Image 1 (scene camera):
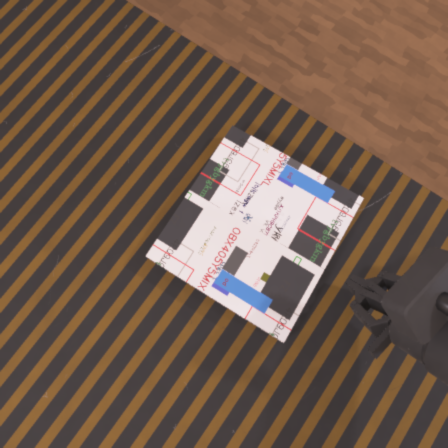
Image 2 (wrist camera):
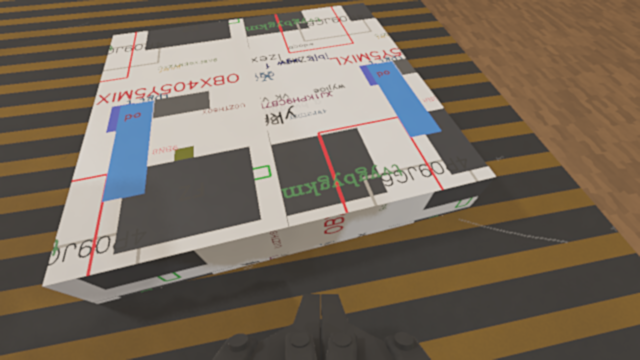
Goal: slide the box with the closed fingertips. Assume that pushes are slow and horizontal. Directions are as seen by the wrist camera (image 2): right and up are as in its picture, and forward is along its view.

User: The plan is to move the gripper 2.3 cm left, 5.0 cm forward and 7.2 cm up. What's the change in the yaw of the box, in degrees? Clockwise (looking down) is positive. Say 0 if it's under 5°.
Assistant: 0

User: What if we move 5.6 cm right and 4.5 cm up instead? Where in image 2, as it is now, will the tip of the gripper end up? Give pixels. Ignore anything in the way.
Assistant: [486, 184]
